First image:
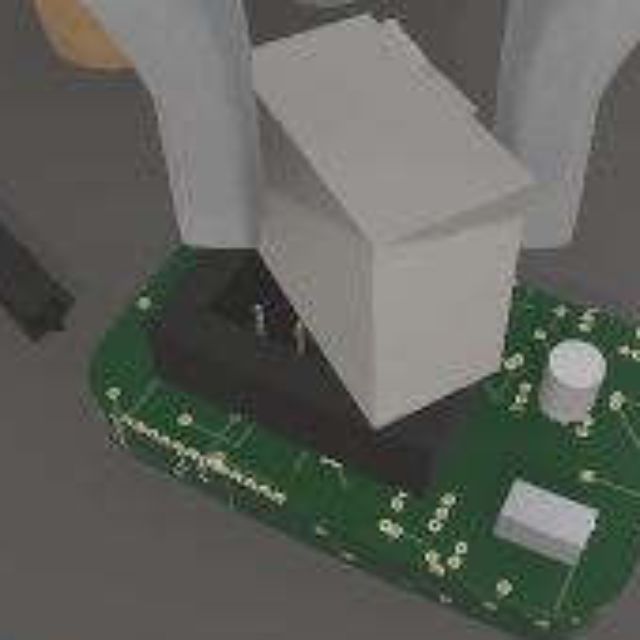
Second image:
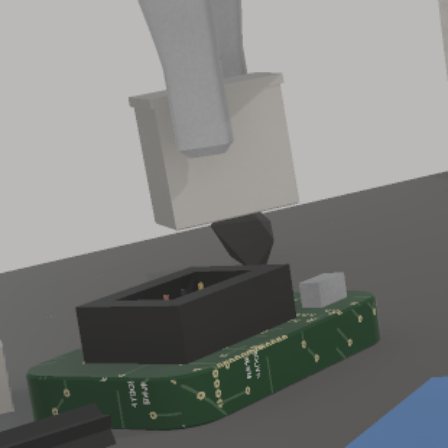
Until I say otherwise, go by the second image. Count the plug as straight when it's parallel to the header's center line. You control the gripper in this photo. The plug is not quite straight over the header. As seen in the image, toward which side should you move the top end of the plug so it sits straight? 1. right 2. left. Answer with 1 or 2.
1
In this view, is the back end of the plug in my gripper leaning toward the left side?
Yes
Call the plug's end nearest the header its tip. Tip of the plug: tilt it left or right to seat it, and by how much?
Left by 2°
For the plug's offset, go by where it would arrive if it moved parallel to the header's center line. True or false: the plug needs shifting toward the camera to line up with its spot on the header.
True
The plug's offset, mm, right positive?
10.9 mm
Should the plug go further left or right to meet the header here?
left
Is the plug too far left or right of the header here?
right
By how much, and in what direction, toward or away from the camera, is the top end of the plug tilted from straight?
2° toward the camera
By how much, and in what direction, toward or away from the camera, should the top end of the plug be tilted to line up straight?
2° away from the camera
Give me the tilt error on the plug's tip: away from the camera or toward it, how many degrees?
Away from the camera, 2°
